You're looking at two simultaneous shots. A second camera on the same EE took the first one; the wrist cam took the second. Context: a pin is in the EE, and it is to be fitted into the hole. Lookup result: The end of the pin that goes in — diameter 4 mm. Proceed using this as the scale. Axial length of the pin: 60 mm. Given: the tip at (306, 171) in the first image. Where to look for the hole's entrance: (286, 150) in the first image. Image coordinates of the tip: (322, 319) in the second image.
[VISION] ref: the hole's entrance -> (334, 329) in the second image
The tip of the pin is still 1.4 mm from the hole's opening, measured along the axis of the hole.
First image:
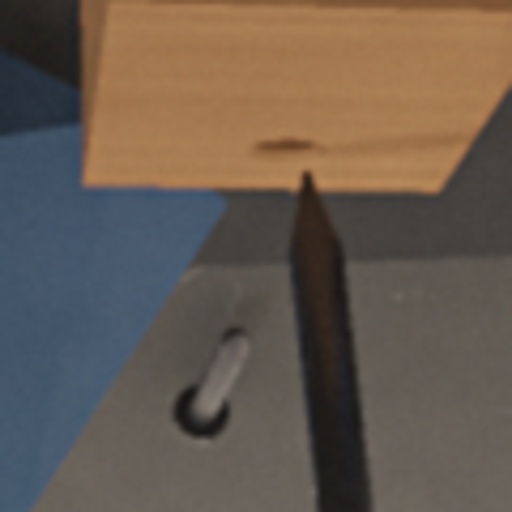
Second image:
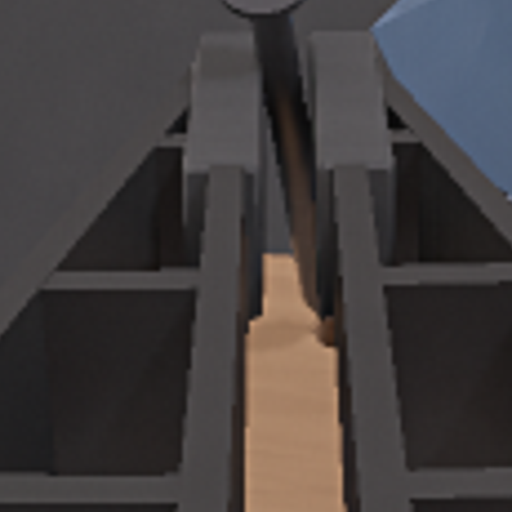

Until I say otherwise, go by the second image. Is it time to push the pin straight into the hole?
Not yet. Tilt the pin's rear end 5° right and 5° away from the camera, pivoting on its tip. Move the pin 1.4 mm right. Then guide it straight in.
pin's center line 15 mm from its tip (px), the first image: (329, 372)
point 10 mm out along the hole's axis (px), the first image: (289, 287)
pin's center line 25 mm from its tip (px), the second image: (302, 198)
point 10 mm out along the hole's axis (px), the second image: (334, 278)
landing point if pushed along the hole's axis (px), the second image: (322, 326)
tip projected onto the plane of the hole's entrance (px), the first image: (306, 151)
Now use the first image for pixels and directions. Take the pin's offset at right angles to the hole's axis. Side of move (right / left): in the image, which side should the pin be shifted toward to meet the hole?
Left
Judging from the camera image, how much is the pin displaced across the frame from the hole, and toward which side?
1.4 mm toward the right
